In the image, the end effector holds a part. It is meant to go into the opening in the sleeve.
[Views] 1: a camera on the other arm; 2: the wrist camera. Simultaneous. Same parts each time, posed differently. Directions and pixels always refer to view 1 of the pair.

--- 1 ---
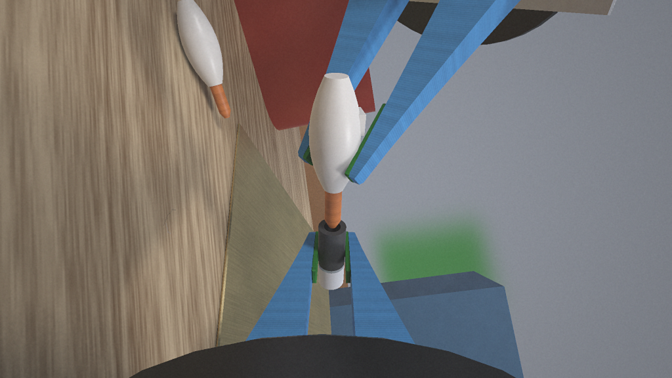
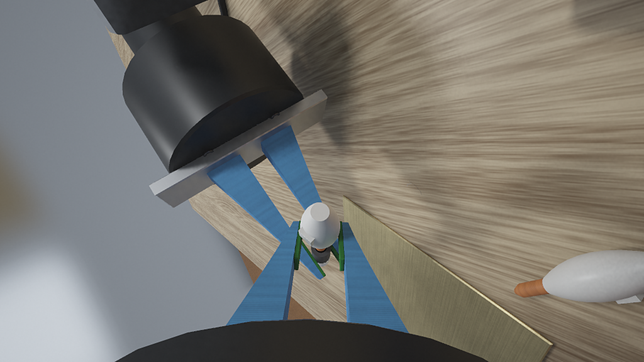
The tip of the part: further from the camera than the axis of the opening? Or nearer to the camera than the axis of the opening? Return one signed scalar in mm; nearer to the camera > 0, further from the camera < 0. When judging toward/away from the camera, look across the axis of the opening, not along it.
+0.1
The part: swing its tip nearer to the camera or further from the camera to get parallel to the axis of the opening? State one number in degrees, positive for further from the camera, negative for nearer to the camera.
0.0
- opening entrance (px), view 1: (332, 226)
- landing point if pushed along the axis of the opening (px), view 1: (332, 226)

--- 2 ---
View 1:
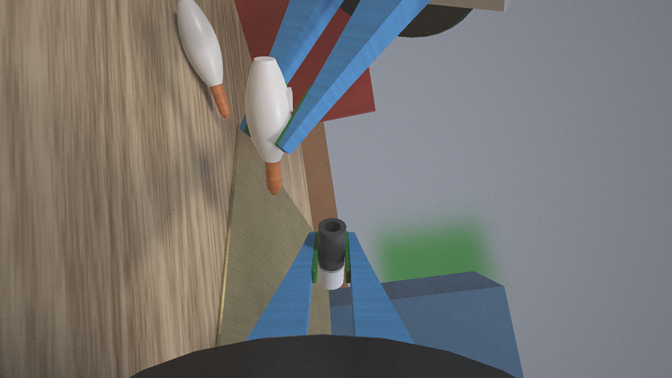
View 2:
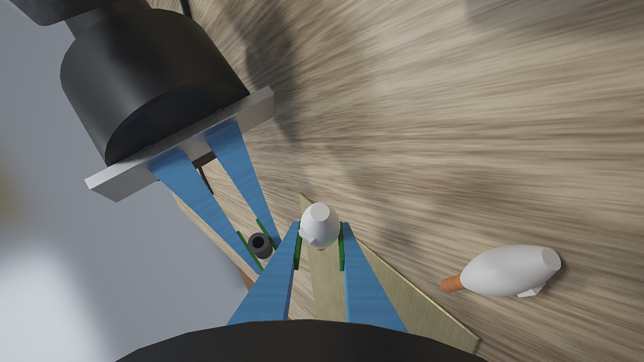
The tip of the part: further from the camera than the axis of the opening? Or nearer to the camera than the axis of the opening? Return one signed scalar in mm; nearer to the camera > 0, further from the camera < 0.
-18.6
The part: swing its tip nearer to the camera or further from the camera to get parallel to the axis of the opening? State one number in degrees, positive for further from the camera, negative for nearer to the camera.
-0.9
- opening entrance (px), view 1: (332, 226)
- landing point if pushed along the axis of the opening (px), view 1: (274, 193)

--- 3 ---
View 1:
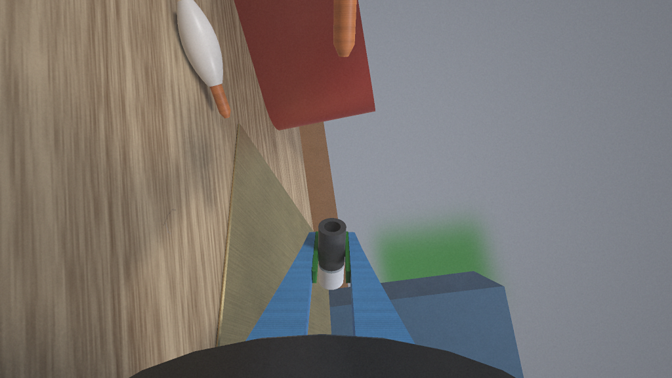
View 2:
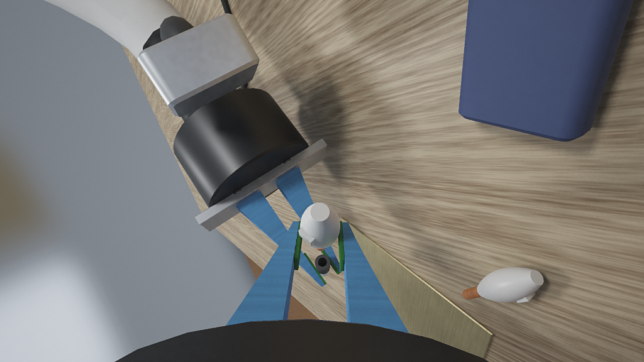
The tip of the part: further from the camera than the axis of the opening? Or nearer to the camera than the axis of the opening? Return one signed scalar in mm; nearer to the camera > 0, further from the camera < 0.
-2.7
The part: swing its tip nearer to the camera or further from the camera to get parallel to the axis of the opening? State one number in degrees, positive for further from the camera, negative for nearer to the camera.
+1.4
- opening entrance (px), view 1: (332, 226)
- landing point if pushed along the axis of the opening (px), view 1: (337, 221)
